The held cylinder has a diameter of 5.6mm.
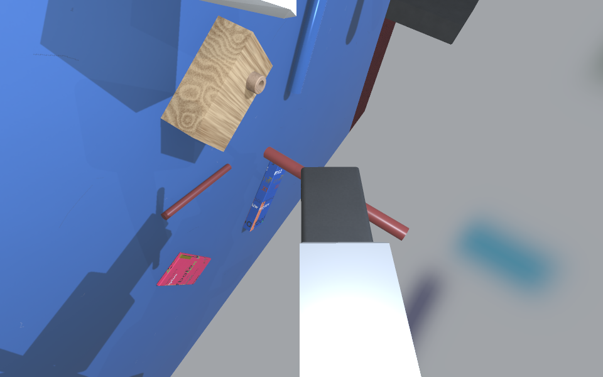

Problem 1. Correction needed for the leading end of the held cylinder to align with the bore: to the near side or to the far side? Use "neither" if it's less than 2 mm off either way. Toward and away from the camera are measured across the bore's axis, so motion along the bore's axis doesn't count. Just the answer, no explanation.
far side

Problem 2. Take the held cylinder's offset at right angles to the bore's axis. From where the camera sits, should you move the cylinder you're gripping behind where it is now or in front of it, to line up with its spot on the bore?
Behind

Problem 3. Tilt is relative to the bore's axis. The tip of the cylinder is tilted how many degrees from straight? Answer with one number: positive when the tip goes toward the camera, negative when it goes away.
-5°

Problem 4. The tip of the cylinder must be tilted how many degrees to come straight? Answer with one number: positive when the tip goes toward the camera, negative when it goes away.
+5°

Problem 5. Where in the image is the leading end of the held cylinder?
(267, 152)

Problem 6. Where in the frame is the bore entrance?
(260, 85)

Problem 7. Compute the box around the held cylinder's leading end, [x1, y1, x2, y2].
[263, 146, 271, 157]

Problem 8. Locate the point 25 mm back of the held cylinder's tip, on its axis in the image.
(313, 179)

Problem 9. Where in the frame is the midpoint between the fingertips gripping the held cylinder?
(328, 181)

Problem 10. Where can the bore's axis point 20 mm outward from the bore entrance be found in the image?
(289, 100)

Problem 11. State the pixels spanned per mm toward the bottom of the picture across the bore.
1.8

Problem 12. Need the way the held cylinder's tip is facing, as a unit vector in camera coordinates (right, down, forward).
[-0.81, -0.50, 0.30]

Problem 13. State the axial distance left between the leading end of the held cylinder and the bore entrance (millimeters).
37

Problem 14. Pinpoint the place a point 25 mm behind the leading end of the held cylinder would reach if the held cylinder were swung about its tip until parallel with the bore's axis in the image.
(314, 179)

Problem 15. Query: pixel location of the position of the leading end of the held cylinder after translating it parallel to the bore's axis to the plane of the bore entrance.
(204, 115)
